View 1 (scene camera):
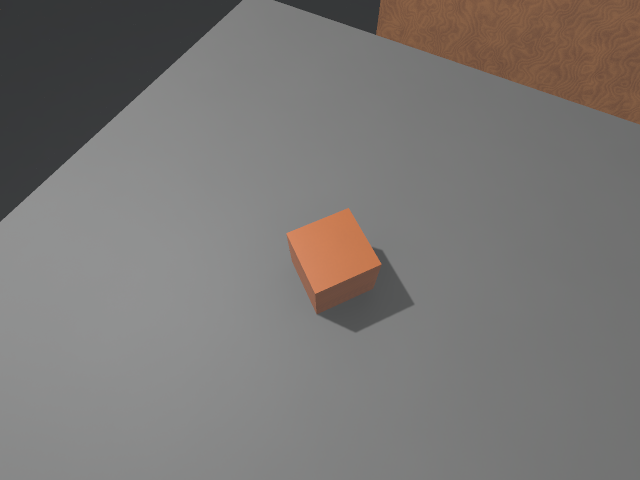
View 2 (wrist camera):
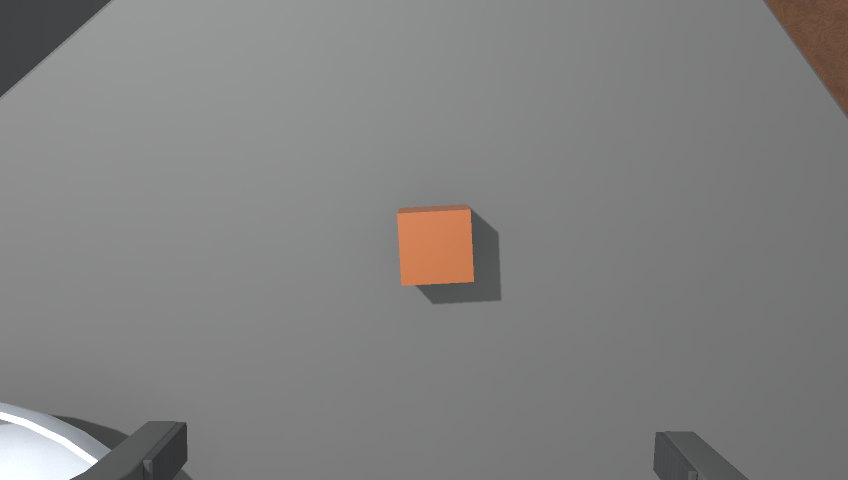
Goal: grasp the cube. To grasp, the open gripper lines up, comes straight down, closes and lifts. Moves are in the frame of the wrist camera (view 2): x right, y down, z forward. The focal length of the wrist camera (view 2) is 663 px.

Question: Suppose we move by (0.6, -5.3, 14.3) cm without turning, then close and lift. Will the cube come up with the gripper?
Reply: Yes.

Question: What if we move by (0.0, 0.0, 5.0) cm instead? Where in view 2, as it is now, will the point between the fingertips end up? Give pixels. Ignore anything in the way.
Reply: (421, 394)

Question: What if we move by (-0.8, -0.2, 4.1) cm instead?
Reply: (393, 396)

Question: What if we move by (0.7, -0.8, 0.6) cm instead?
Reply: (450, 405)

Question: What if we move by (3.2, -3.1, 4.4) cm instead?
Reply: (529, 295)
